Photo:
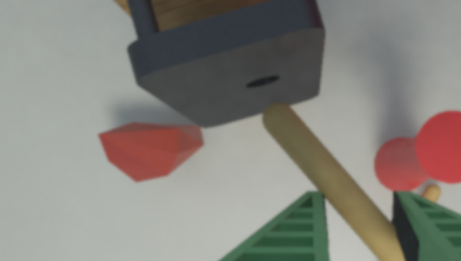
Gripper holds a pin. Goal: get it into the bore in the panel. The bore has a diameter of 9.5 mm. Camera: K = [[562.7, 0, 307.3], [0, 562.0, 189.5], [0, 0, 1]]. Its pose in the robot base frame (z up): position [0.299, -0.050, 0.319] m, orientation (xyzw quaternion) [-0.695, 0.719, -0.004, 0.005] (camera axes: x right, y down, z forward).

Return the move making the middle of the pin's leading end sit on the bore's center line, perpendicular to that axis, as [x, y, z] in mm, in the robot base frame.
[0.1, -0.5, 0.4]

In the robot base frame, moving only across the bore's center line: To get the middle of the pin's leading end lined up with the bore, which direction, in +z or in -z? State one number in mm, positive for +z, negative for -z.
0.4

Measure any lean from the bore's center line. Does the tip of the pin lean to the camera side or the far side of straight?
It leans to the far side, by 2.7°.

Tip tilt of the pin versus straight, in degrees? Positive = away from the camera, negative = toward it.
+2.7°

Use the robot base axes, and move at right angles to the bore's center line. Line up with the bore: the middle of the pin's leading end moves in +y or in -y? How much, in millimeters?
0.5 mm -y

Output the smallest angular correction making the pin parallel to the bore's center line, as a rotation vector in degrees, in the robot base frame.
[0, -2, -25]

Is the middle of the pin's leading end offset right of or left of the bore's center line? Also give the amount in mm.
0.5 mm left

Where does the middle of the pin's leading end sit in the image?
(268, 106)

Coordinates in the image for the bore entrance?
(263, 81)

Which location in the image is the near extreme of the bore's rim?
(261, 77)

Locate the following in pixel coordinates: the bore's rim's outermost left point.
(245, 86)

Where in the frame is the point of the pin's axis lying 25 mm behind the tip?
(329, 177)

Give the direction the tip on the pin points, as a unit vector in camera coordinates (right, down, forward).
[-0.65, -0.76, 0.04]

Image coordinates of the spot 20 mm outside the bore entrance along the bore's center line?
(283, 153)

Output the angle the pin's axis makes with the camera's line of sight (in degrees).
78.5

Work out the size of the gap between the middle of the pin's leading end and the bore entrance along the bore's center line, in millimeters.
6.7

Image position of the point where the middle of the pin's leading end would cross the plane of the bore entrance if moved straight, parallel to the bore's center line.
(261, 82)

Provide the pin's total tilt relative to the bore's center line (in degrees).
25.0
